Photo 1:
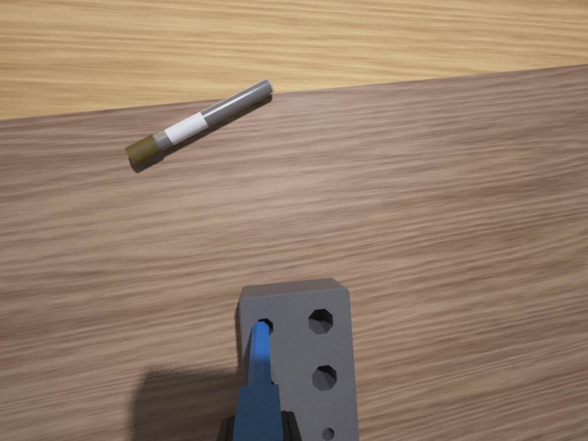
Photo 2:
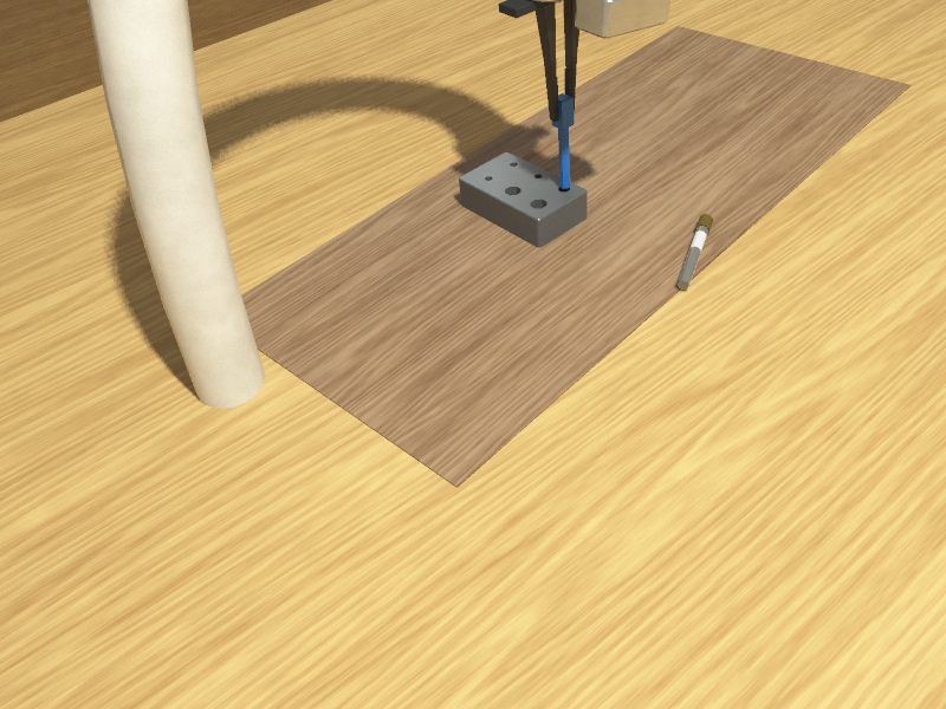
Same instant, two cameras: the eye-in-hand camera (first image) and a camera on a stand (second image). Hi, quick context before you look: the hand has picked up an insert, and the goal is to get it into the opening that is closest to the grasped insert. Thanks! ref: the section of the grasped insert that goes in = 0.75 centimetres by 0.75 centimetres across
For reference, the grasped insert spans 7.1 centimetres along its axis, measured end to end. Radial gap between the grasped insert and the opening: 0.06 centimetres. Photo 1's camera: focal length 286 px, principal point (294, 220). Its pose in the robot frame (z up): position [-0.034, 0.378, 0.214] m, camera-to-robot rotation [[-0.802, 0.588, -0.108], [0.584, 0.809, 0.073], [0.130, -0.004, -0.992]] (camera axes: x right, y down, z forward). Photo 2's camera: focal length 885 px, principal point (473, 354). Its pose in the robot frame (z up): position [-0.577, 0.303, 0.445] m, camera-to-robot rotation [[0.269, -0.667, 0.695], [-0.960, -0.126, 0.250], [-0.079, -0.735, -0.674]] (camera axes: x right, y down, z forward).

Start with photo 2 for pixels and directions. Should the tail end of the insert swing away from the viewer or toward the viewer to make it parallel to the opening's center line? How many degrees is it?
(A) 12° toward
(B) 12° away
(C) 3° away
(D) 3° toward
D
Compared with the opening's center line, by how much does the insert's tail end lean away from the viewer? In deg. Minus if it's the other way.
3
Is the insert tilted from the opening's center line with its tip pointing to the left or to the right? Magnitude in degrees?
right, 1°
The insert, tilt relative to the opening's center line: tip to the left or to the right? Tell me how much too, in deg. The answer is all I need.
right, 1°
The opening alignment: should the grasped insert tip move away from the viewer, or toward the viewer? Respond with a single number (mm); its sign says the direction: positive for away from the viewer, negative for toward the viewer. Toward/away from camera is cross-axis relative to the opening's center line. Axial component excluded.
-1.1
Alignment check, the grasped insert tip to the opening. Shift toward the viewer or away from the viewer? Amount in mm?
toward, 1.1 mm
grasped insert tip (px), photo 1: (260, 329)
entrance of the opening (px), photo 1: (263, 328)
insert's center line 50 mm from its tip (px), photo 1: (259, 404)
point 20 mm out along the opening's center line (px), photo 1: (265, 346)
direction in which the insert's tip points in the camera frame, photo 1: [-0.11, -0.06, 0.99]
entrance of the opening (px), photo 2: (563, 188)
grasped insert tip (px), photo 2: (565, 186)
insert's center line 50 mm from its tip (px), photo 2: (563, 124)
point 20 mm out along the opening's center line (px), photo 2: (563, 165)
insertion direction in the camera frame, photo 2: [0.08, 0.73, 0.67]
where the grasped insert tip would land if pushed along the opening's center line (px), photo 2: (565, 187)
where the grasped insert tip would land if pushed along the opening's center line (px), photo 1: (260, 328)
